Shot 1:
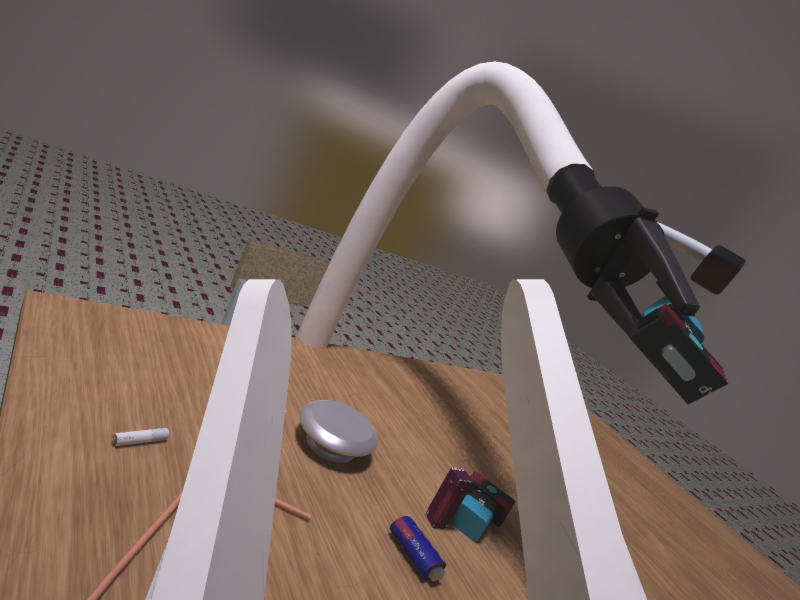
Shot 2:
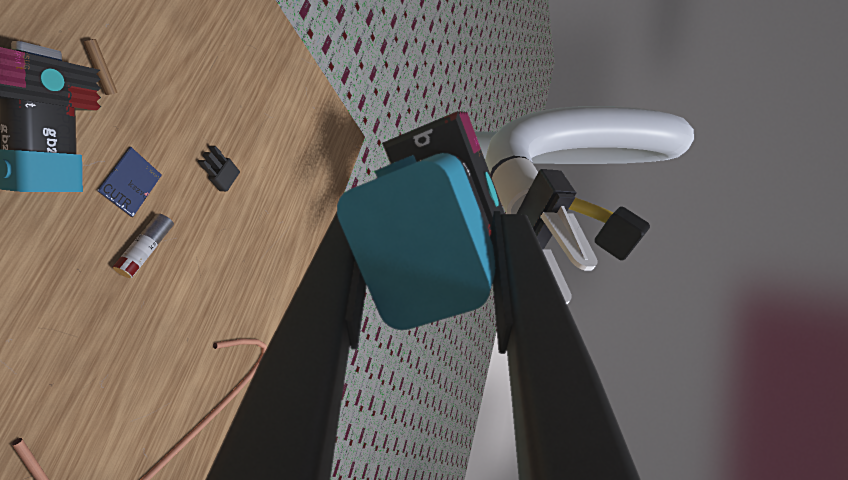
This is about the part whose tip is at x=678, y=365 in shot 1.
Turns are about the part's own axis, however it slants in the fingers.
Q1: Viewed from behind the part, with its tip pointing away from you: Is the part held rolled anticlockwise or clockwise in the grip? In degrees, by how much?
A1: anticlockwise, 23 degrees
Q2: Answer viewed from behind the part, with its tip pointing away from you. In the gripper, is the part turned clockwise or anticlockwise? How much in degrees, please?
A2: anticlockwise, 23 degrees
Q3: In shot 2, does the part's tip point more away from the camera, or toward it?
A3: away
